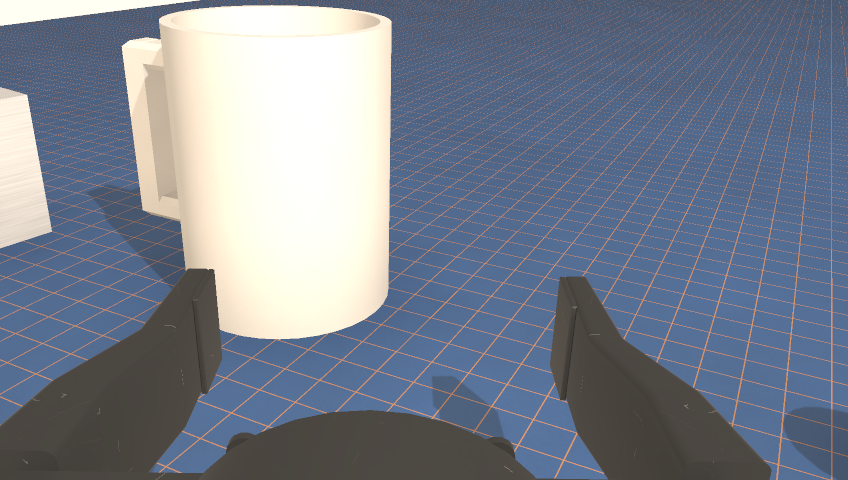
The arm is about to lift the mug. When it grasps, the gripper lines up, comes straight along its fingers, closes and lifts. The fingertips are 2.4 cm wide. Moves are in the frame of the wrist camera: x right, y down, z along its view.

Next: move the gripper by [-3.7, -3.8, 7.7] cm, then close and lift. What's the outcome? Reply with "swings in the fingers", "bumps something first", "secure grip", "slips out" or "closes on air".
secure grip

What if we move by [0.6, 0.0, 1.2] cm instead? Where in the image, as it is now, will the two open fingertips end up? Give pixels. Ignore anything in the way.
[256, 309] and [569, 316]

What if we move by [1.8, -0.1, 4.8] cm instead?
[324, 294] and [588, 300]

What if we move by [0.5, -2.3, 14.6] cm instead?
[323, 226] and [506, 230]

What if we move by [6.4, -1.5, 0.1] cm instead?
[494, 249] and [825, 256]

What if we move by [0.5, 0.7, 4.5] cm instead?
[278, 324] and [545, 329]

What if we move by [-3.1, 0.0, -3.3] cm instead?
[4, 332] and [419, 340]

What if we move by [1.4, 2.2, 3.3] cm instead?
[302, 384] and [584, 389]

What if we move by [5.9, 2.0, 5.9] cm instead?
[462, 361] and [712, 366]
